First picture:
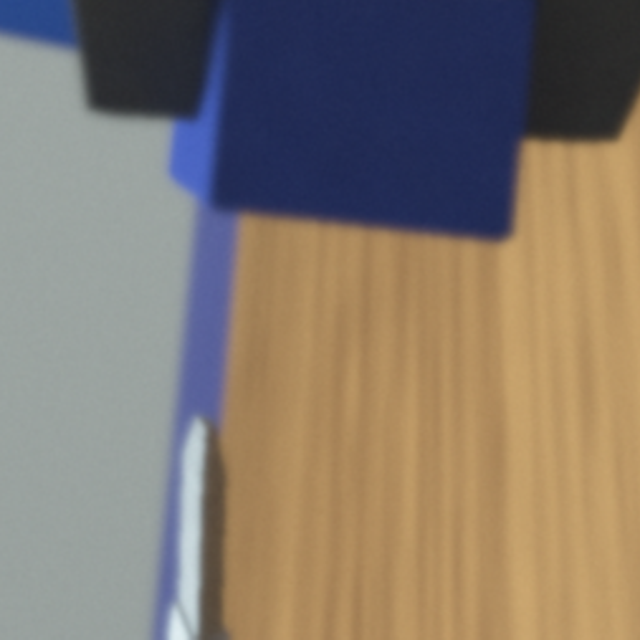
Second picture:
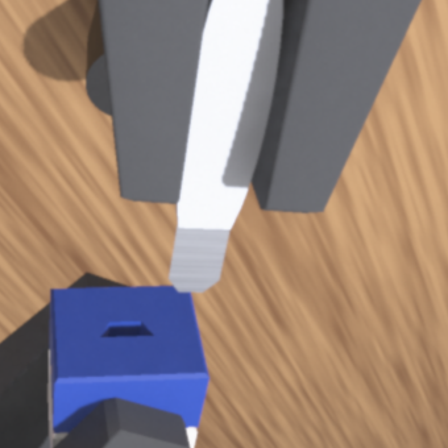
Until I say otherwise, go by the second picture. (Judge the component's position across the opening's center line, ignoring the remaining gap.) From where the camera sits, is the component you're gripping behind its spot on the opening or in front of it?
In front

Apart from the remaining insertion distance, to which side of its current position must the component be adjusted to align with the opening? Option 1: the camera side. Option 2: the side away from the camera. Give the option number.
2

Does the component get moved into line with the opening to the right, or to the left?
left

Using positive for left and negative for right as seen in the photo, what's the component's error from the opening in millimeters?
-6 mm

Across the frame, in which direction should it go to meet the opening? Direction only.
left

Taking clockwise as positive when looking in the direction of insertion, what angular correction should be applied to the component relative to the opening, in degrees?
-3°

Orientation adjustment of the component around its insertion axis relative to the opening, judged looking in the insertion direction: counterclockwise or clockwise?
counterclockwise

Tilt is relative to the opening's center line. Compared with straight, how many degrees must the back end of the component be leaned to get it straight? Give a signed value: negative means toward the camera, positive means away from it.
-5°

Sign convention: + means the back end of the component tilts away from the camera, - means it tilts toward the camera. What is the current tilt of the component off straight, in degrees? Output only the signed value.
+5

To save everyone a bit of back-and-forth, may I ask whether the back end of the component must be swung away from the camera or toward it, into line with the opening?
Toward
